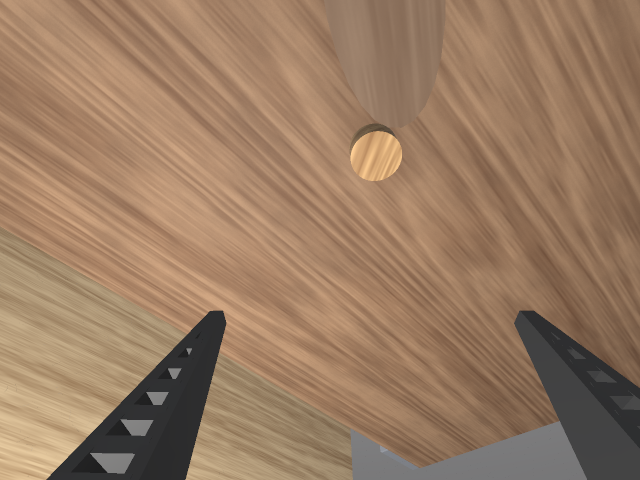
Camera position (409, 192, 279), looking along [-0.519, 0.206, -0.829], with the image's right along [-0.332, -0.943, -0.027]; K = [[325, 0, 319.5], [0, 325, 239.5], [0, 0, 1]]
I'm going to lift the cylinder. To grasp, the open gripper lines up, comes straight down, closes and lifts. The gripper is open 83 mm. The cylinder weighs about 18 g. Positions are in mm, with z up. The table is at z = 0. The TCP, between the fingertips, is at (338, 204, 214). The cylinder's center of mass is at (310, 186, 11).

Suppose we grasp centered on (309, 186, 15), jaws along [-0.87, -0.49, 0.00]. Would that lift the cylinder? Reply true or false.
true

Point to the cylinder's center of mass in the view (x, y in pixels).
(374, 152)
